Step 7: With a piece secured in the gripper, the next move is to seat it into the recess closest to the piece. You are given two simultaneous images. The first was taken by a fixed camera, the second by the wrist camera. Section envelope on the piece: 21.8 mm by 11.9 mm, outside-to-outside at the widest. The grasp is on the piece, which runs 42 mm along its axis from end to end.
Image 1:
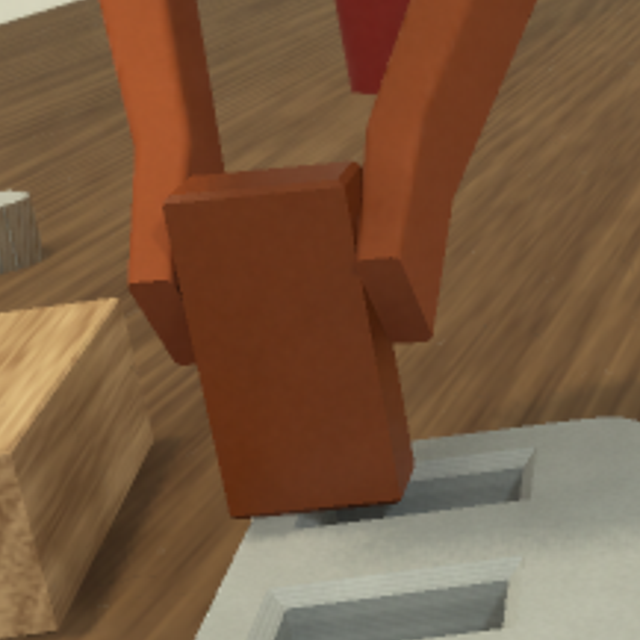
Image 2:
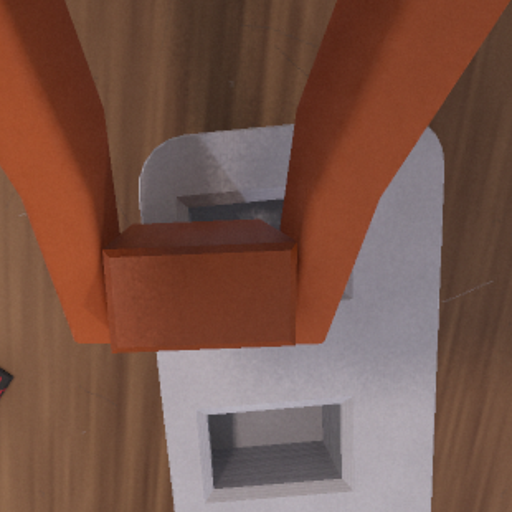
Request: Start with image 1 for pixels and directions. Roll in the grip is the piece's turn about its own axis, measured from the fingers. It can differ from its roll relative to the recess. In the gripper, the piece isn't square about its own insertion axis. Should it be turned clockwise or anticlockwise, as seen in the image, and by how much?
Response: clockwise, 2°

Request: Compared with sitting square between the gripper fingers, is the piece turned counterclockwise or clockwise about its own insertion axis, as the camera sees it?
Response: Counterclockwise

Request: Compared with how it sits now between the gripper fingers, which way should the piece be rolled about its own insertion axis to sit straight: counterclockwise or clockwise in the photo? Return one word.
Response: clockwise

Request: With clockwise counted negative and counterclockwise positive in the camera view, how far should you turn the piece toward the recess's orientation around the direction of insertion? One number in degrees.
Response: +3°

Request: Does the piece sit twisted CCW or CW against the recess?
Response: It sits twisted 3° CW.

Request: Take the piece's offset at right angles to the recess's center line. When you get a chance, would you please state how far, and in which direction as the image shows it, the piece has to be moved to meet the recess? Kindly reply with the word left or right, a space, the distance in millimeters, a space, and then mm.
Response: right 11.9 mm

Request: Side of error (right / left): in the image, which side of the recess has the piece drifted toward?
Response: Left

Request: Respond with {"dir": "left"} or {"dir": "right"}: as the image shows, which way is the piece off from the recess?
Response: {"dir": "left"}
